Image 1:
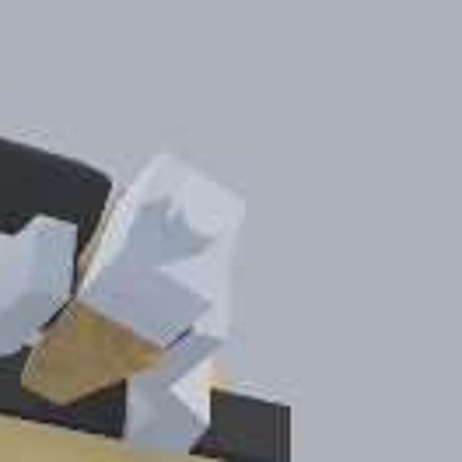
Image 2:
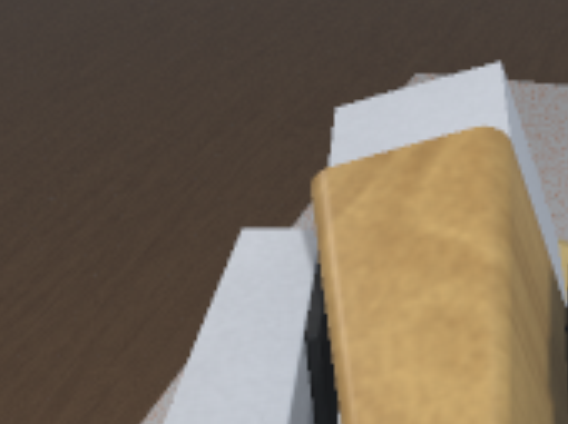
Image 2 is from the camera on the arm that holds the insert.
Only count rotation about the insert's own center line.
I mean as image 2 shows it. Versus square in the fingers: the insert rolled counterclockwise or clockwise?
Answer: counterclockwise
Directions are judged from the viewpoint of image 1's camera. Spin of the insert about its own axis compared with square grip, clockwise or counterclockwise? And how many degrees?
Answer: 17 degrees clockwise
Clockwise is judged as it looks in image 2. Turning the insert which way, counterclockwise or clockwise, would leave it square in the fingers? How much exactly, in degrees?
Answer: 17 degrees clockwise
